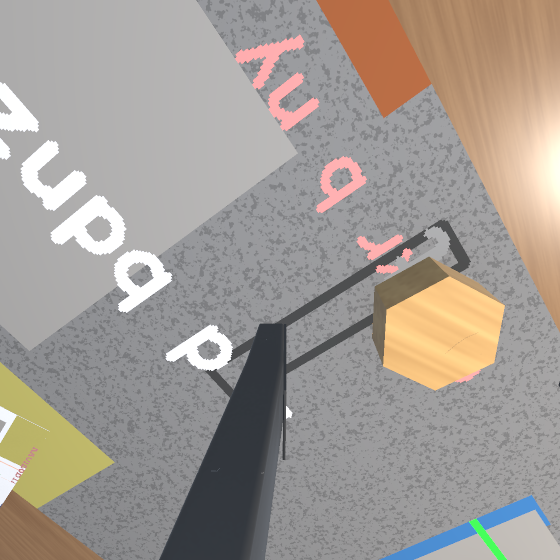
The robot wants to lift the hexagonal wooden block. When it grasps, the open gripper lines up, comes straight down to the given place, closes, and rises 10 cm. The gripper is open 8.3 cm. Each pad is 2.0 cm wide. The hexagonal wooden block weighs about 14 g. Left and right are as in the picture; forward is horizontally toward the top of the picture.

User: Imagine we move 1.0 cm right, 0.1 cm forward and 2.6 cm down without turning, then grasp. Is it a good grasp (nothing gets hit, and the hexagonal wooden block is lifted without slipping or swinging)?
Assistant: Yes

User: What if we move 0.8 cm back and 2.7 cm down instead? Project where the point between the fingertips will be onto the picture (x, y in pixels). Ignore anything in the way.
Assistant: (399, 332)

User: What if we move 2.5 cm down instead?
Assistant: (403, 316)

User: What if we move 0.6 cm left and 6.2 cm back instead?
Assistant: (383, 504)

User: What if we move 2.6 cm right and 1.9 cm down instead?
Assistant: (483, 325)

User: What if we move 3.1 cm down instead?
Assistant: (398, 309)
